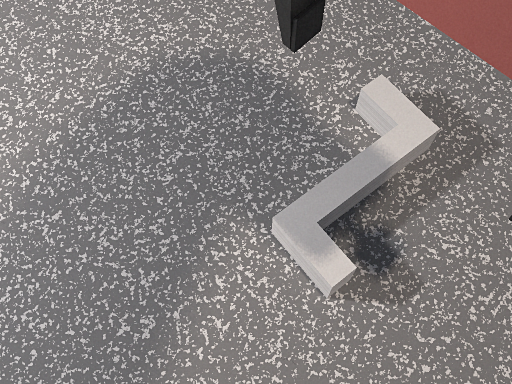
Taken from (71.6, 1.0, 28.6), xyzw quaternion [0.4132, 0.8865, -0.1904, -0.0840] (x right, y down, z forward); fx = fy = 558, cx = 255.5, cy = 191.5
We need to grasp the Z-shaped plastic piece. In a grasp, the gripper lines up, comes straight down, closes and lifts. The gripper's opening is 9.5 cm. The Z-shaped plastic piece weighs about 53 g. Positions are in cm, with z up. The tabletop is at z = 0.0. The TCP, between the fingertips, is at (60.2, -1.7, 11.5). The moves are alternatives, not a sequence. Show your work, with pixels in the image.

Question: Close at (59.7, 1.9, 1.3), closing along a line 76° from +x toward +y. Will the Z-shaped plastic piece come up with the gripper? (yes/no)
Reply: Open fingertips: (362, 189) and (492, 334)
Their height above the table: 1.3 cm
Way in: a finger hits the Z-shaped plastic piece at (352, 187).
Answer: no

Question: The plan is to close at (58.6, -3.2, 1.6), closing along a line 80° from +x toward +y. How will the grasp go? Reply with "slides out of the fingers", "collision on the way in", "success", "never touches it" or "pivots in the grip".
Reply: Open fingertips: (297, 122) and (422, 246)
Their height above the table: 1.6 cm
Way in: clear.
The fingers overlap it by 0.6 cm from their tips.
Width at the pads: 1.5 cm
Once gripped, the pads press on it head-on.
Weight: about 53 g
Center of mass: (355, 180), 0.2 cm horizontally from the middle of where it's gripped
The pads can hold that.
Answer: success
